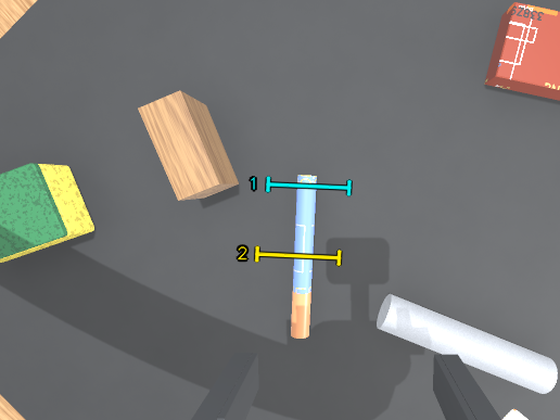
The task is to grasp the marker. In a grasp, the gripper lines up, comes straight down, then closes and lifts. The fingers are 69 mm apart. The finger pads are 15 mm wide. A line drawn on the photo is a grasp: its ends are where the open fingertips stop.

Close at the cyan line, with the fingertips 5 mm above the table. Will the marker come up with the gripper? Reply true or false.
true
